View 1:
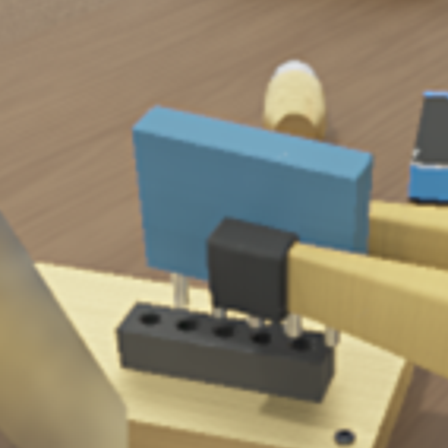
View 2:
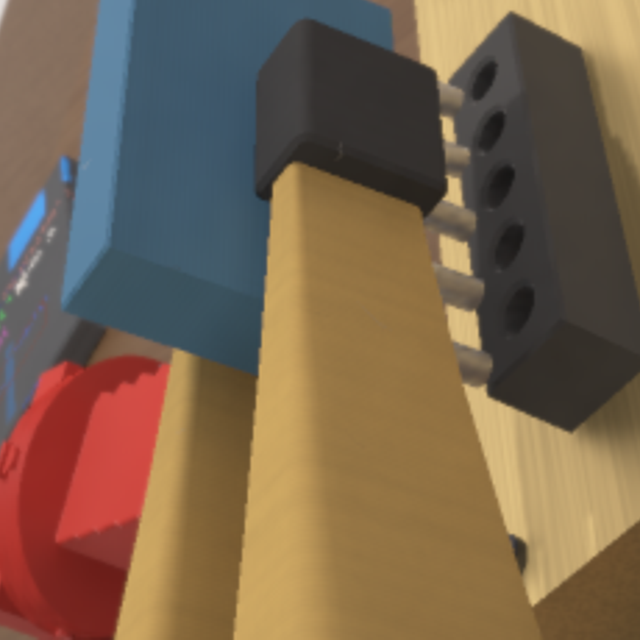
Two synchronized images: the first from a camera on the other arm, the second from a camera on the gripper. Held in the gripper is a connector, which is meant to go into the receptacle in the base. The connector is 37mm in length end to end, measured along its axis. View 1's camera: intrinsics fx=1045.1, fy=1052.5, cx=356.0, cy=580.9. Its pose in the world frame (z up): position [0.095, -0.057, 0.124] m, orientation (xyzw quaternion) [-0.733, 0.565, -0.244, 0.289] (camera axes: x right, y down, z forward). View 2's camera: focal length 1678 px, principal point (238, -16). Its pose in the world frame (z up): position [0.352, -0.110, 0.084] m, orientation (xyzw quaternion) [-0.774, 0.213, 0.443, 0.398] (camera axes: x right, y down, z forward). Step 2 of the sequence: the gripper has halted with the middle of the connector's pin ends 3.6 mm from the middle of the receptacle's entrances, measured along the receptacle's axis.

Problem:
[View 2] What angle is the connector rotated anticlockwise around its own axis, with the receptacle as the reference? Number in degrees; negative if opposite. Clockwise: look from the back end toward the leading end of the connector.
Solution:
-4

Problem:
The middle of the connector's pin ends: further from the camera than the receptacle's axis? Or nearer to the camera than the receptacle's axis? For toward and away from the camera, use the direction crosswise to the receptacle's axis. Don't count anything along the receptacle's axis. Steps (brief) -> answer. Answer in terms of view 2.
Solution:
View 2: leading end at (467, 226), receptacle at (497, 184)
View 1: leading end at (256, 322), receptacle at (225, 330)
Let g be the gap along the axis, d the offset away from view 2's camera, and s the offset downward in view 2
s ≈ 4.8 mm
In view 2 it looks 0.8 mm out along the axis: 0.89 g + 0.46 d - 0.01 s = 0.8
In view 1 it looks 6.2 mm across the axis (right is positive): -0.97 d + 0.26 s = 6.2
Solving: g = 3.6 mm, d = -5.1 mm
Final answer: nearer

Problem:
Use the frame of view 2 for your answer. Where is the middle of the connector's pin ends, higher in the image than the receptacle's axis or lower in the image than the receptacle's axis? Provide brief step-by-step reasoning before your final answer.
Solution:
Leading end at (467, 226), receptacle at (497, 184)
Gap along the axis ≈ 3.6 mm
Pushed straight in, it lands at (498, 241)
Its miss has a component of 50.6 px toward the bottom of the picture
Scale that way ≈ 10.53 px/mm
Offset = 50.6 / 10.53 = 4.8 mm
Final answer: lower
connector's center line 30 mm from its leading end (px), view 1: (253, 179)
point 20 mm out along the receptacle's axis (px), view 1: (219, 237)
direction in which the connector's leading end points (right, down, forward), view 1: [-0.05, 0.65, 0.76]
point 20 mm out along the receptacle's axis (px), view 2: (322, 100)
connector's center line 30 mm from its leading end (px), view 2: (177, 118)
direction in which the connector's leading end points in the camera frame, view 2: [0.89, 0.36, 0.29]
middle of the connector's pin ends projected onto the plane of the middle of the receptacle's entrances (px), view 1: (257, 338)
